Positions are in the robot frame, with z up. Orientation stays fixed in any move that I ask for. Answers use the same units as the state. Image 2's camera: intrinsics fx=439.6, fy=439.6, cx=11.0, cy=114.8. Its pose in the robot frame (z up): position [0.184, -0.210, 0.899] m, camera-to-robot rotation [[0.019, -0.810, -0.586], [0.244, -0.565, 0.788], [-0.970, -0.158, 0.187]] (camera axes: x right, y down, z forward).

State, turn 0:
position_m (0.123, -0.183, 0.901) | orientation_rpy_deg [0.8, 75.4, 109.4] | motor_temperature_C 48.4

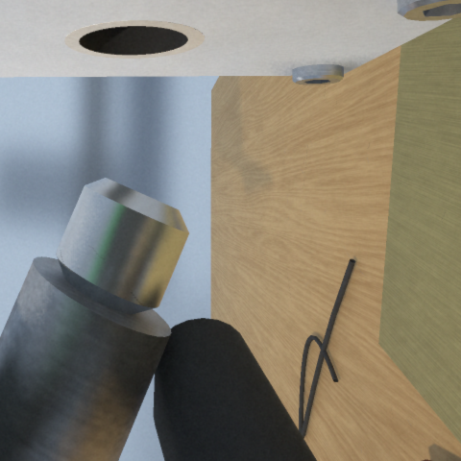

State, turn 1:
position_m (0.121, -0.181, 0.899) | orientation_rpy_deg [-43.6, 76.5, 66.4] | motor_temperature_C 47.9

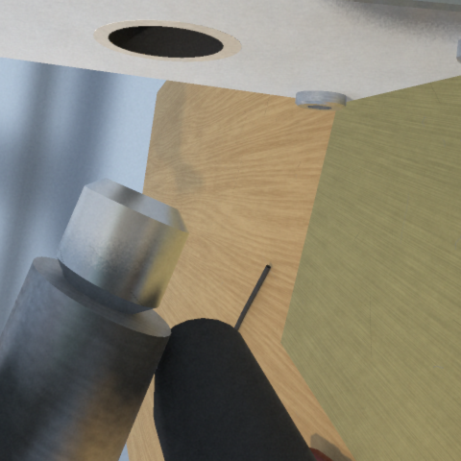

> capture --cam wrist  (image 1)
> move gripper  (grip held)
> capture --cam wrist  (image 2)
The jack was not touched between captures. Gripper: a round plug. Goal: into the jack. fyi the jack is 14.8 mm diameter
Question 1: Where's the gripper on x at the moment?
0.121 m

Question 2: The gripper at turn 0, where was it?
(0.123, -0.183, 0.901)

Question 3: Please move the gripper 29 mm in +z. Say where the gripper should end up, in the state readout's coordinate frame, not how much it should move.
(0.121, -0.181, 0.928)

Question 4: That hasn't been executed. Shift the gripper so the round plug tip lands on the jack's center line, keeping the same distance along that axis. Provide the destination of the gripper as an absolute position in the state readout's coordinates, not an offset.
(0.121, -0.181, 0.899)
